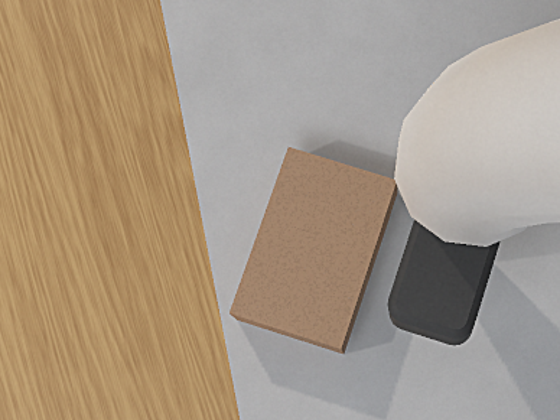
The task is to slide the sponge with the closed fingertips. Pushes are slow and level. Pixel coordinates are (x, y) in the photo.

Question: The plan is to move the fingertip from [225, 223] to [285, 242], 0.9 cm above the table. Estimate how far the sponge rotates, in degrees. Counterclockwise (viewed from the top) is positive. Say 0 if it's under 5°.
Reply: 0
